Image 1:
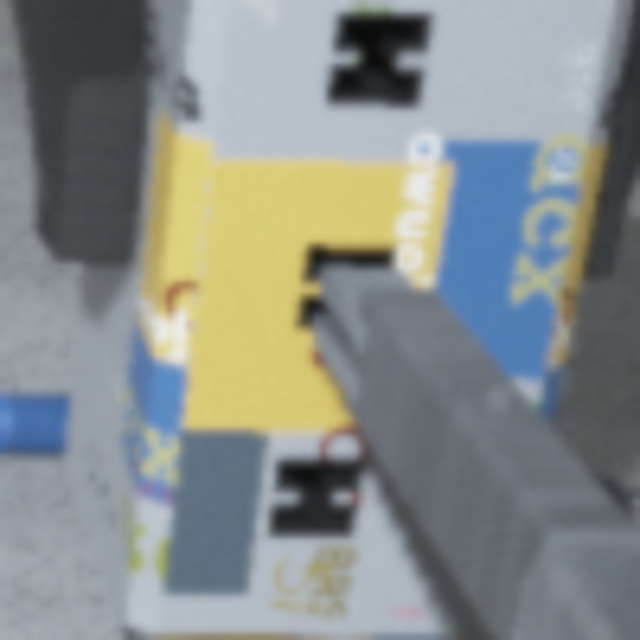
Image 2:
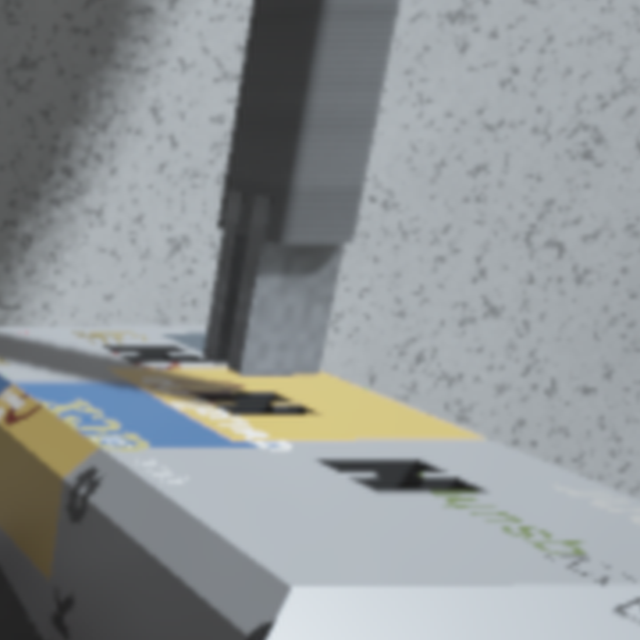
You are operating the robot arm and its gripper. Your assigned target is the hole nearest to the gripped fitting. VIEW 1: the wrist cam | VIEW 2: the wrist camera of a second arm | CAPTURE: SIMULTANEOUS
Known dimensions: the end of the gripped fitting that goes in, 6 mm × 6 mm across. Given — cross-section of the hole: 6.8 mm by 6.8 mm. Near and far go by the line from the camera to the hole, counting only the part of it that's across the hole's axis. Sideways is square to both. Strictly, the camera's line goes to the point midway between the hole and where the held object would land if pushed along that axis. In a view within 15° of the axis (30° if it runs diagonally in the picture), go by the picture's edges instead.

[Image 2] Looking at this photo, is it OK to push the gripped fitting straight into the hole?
Yes. It's lined up and straight, so push it straight in.
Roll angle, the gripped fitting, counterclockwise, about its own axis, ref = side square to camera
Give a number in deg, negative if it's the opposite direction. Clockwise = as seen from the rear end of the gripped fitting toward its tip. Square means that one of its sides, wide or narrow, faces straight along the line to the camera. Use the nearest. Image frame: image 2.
29.5
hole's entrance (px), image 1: (345, 288)
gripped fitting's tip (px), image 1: (355, 303)
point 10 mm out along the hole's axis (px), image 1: (380, 335)
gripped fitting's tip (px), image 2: (258, 367)
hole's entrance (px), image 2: (253, 403)
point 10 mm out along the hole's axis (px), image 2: (277, 274)
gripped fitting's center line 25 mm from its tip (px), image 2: (319, 19)
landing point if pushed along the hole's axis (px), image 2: (252, 402)
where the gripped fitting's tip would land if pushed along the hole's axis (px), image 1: (346, 290)
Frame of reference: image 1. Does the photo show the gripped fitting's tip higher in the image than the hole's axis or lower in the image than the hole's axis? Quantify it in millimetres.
lower, 0.2 mm
